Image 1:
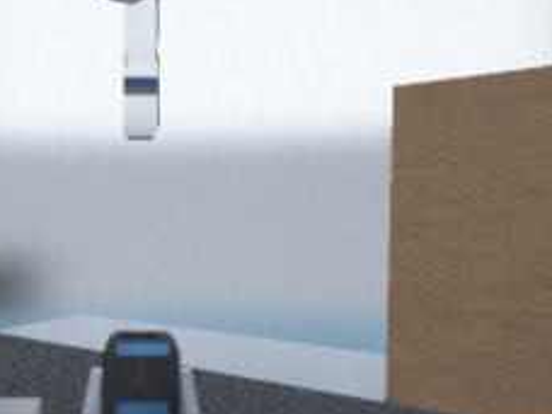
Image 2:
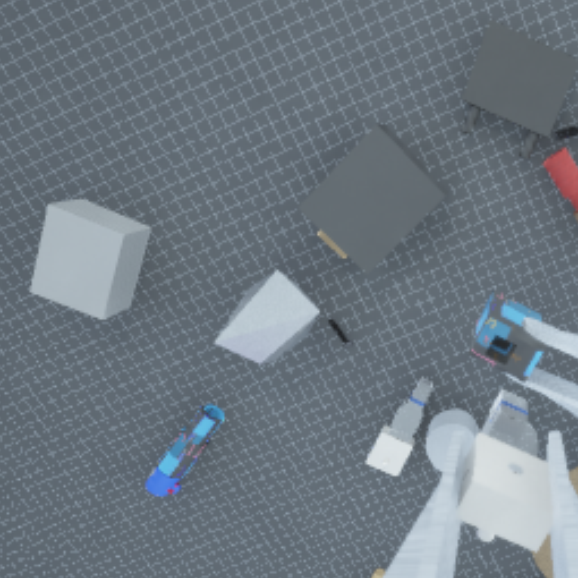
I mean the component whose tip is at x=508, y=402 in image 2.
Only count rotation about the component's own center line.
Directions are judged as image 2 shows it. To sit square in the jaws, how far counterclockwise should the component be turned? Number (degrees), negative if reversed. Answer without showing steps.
25
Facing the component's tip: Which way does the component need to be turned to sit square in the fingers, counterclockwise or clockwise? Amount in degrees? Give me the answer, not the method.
25 degrees clockwise
